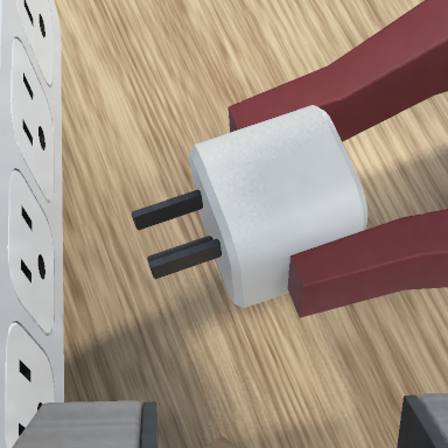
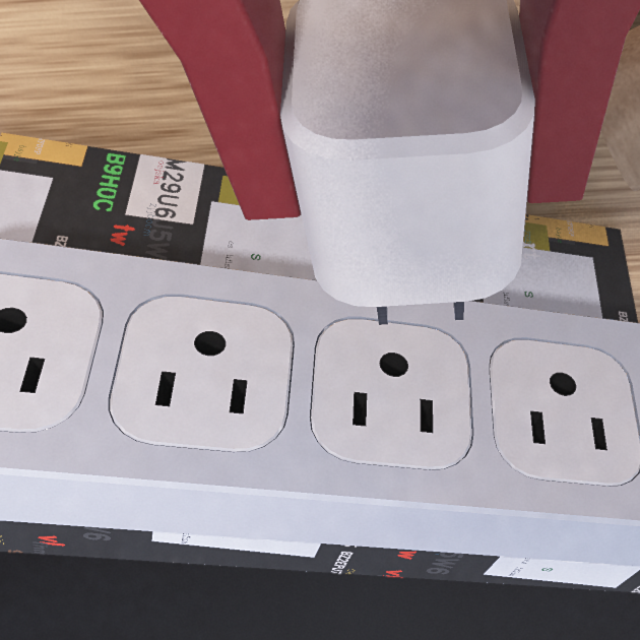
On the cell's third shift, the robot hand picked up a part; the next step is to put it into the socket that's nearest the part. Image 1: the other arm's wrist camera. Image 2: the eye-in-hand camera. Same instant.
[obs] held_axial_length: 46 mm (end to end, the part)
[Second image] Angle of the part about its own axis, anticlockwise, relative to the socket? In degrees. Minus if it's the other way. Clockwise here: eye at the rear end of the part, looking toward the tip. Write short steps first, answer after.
Across its tip, its midline runs from (377, 288) to (460, 283)
Matched to the socket, that would run from (377, 286) to (460, 284)
So it's rolled about 2° anticlockwise
So: 2

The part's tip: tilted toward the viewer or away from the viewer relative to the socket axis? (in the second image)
away

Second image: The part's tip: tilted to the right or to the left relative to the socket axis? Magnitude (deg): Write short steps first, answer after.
Tip at (419, 285)
30 mm back along its center line: (410, 149)
If it were straight, that would be at (462, 151)
The difference has a component of 50.0 px to the left
At about 7.0 px/mm, that's 50.0 / 7.0 = 7.1 mm
Its rear end leans asin(7.1 / 30) = 14° that way, so its tip points to the right
So: 14° right

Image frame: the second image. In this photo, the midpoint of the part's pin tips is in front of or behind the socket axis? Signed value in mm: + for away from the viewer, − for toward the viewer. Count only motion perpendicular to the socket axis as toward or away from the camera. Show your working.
The second image: tip at (419, 285), socket at (393, 389)
The first image: tip at (145, 255), socket at (33, 255)
Let g be the gap along the axis, d the offset away from the second image's camera, and s the offset to the right in the second image
s ≈ -1.5 mm
In the second image it looks 18.4 mm out along the axis: 0.57 g + 0.82 d + 0.01 s = 18.4
In the first image it looks 24.4 mm out along the axis: 0.96 g + 0.19 d - 0.18 s = 24.4
Solving: g = 24.0 mm, d = 5.8 mm
So: 5.8
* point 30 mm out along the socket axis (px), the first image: (169, 240)
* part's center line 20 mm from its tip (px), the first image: (229, 227)
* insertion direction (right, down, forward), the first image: [-0.99, 0.10, 0.04]
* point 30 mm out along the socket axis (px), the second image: (427, 289)
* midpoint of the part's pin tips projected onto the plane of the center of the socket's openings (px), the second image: (393, 364)
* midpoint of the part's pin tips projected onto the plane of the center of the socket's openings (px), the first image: (41, 266)
